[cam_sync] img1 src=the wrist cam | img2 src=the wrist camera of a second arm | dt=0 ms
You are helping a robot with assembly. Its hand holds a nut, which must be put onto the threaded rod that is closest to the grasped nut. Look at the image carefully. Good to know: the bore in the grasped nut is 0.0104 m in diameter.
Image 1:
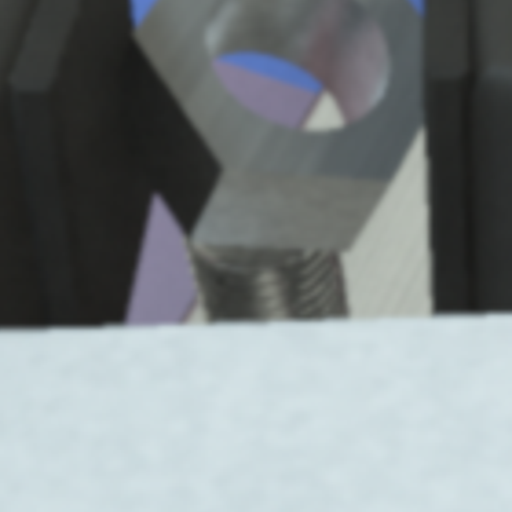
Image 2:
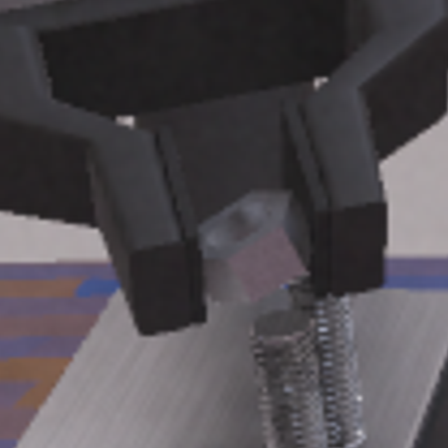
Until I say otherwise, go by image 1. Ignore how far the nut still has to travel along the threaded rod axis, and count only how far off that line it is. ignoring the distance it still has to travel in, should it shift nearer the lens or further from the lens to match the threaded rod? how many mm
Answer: further from the lens, 0.9 mm
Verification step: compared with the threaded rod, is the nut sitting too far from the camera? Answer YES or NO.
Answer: NO
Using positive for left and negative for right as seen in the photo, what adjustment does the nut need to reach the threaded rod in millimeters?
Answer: +1.0 mm
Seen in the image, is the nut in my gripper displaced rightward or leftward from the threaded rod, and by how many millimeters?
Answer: Rightward, 1.0 mm
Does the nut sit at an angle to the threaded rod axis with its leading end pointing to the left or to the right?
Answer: Left
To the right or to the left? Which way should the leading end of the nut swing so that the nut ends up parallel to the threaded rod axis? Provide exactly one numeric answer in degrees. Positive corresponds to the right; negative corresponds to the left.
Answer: 19
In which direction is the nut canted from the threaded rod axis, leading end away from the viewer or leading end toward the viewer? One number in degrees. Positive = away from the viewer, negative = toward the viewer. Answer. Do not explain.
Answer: 6
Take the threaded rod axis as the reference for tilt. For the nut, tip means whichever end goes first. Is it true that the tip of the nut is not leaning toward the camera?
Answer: Yes
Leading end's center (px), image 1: (260, 128)
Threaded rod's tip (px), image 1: (255, 199)
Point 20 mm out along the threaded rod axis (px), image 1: (218, 1)
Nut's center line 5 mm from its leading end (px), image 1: (282, 82)
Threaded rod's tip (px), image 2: (281, 323)
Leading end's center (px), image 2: (265, 270)
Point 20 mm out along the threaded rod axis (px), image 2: (265, 201)
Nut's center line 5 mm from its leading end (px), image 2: (250, 244)
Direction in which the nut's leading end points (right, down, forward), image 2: [0.47, 0.69, 0.55]
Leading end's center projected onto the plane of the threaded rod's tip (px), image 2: (272, 323)
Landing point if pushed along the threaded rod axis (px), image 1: (274, 207)
